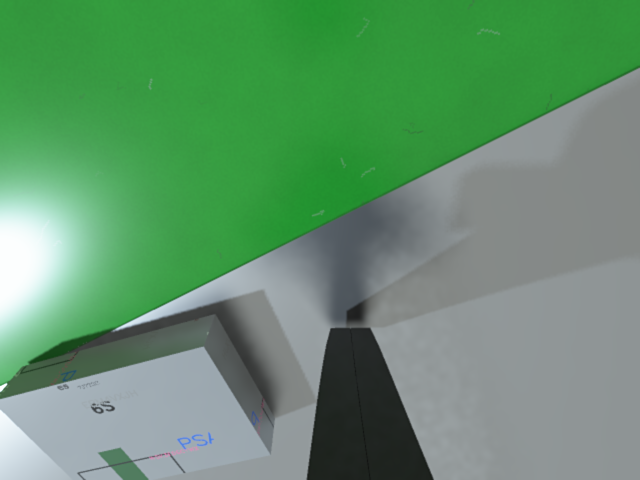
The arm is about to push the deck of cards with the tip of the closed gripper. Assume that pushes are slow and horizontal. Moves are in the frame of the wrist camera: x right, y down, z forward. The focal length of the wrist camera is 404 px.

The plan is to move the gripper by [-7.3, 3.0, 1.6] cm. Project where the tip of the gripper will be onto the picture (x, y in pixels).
[169, 397]

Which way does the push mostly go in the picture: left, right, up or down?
left

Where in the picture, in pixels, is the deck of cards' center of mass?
[146, 410]

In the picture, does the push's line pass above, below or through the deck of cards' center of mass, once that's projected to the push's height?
Through it

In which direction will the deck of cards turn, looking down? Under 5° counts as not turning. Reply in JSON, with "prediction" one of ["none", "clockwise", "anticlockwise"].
{"prediction": "none"}
